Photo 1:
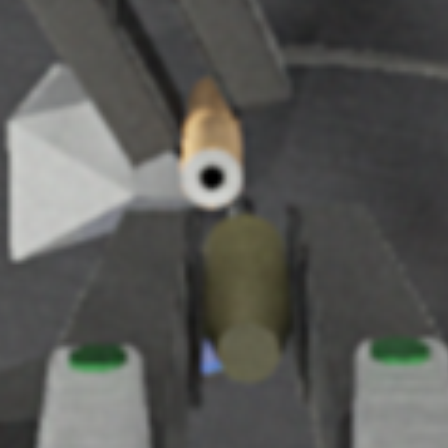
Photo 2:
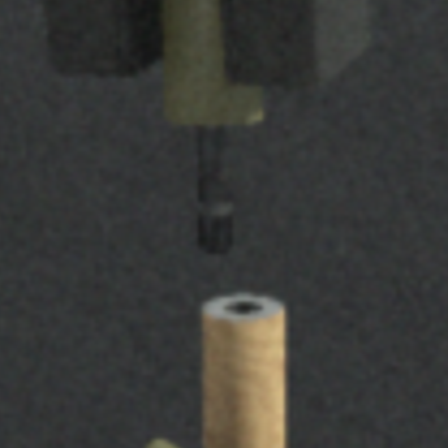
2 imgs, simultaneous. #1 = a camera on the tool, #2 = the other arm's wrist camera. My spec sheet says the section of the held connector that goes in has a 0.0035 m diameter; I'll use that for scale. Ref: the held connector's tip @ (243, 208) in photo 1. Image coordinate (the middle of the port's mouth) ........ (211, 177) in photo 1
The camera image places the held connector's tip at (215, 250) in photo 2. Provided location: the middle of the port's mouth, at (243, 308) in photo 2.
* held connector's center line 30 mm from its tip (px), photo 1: (247, 316)
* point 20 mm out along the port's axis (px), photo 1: (210, 239)
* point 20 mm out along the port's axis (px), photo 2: (240, 112)
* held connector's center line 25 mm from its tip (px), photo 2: (212, 7)
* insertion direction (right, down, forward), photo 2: [0.02, 0.99, 0.17]
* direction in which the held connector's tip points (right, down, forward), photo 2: [0.02, 0.98, 0.17]
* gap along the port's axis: 4.9 mm
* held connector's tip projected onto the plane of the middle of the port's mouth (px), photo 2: (216, 296)
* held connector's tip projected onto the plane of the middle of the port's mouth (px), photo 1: (242, 194)
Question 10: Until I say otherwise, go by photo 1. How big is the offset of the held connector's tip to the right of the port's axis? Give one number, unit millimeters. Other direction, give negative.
4.2
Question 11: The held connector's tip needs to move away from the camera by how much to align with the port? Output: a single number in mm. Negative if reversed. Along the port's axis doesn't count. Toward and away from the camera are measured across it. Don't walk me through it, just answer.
-2.4
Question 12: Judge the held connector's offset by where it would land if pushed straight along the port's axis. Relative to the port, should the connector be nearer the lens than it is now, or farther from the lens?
Nearer
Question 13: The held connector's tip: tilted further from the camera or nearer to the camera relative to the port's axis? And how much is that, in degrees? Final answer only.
0 degrees
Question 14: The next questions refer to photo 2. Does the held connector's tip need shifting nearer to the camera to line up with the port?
yes
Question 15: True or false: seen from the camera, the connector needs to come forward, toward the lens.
True
